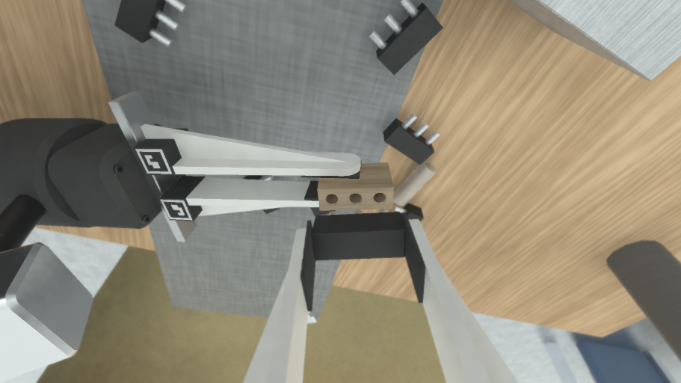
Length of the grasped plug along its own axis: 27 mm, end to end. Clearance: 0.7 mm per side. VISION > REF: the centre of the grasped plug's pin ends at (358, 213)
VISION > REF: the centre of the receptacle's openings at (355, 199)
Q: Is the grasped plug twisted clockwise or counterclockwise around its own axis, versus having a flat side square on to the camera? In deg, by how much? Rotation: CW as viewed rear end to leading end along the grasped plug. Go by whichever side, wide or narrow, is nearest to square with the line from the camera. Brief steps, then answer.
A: Across its leading end, its midline runs from (329, 215) to (387, 212)
Square to the camera, that would run from (329, 213) to (387, 213)
So it's rolled about 3° counterclockwise
Final answer: 3° counterclockwise
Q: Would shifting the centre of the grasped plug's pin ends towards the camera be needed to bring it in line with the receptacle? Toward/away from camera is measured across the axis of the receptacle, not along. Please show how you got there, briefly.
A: Leading end at (358, 213), receptacle at (355, 199)
Gap along the axis ≈ 8.2 mm
Pushed straight in, it lands at (357, 203)
Its miss has a component of 4.2 px away from the camera
Scale that way ≈ 1.57 px/mm
Offset = 4.2 / 1.57 = 2.7 mm
Final answer: yes
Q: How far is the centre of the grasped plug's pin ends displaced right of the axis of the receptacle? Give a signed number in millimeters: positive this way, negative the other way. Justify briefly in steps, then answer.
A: Leading end at (358, 213), receptacle at (355, 199)
Gap along the axis ≈ 8.2 mm
Pushed straight in, it lands at (357, 203)
Its miss has a component of 2.0 px right
Scale that way ≈ 1.98 px/mm
Offset = 2.0 / 1.98 = 1.0 mm
Final answer: 1.0
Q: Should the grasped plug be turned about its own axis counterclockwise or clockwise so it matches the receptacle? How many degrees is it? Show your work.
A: Across its leading end, its midline runs from (329, 215) to (387, 212)
Matched to the receptacle, that would run from (329, 214) to (387, 213)
So it's rolled about 2° counterclockwise
Final answer: 2° clockwise
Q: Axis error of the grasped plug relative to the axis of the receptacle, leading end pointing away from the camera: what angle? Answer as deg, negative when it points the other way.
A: 11
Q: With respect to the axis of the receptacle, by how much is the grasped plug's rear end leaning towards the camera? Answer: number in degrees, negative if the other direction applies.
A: 11
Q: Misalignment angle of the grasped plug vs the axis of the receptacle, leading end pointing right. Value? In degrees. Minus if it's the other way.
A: 1
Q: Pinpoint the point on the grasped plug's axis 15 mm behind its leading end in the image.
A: (358, 230)
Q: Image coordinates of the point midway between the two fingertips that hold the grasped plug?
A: (357, 232)
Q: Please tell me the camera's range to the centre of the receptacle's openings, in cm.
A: 15.0 cm
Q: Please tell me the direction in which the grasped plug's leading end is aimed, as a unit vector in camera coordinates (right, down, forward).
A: [0.05, -0.39, 0.92]
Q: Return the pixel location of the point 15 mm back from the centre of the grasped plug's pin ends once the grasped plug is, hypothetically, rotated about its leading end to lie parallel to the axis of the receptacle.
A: (359, 235)
